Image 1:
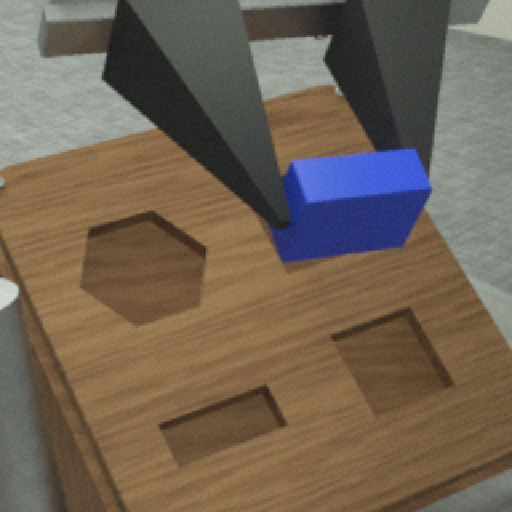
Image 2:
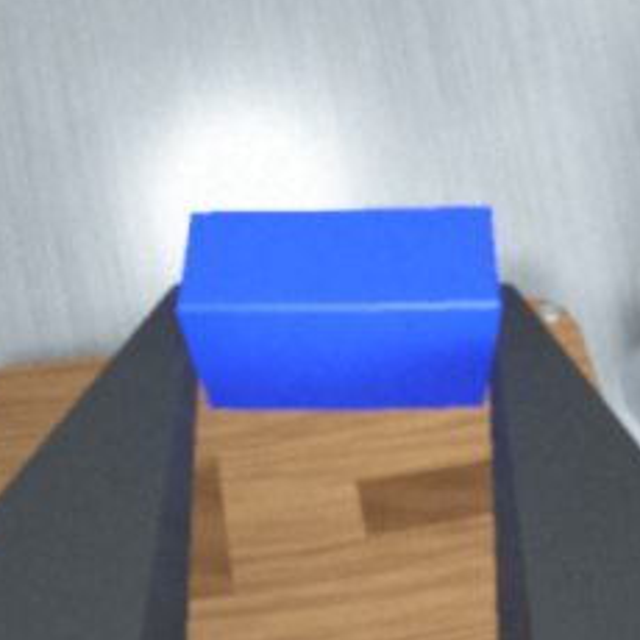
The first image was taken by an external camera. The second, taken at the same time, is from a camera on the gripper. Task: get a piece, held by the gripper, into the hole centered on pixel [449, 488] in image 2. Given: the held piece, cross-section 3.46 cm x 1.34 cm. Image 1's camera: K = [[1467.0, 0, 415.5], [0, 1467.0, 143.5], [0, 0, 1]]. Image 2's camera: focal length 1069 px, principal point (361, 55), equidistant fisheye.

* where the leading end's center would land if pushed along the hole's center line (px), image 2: (351, 554)
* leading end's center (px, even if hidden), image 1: (335, 235)
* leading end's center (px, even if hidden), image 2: (347, 365)
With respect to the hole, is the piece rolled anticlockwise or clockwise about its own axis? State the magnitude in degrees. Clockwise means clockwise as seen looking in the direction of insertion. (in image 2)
clockwise, 10°
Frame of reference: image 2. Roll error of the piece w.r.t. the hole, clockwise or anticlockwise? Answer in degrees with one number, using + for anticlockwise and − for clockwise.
-10
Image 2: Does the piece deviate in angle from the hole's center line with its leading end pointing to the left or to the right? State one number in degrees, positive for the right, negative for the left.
1
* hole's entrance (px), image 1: (223, 424)
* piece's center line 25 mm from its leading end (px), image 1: (361, 178)
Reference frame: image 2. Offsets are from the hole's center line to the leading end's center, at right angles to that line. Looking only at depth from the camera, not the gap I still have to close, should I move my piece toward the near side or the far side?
Toward the far side.
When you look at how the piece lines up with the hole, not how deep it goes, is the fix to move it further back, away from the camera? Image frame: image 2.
Yes
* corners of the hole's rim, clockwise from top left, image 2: (353, 470), (527, 439), (545, 503), (366, 537)
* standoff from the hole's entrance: 76.9 mm
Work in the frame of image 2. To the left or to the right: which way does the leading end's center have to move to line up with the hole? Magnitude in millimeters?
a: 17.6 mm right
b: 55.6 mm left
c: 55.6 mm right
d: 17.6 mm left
a
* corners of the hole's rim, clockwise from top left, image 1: (157, 424), (266, 384), (288, 425), (178, 468)
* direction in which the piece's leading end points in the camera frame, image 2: [0.03, 0.69, 0.72]
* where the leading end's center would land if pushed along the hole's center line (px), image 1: (271, 371)
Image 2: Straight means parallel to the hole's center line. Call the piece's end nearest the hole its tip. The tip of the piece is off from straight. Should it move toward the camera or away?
toward
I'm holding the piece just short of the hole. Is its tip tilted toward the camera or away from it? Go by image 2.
Away from the camera.
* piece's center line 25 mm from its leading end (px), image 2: (338, 263)
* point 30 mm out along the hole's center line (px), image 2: (461, 423)
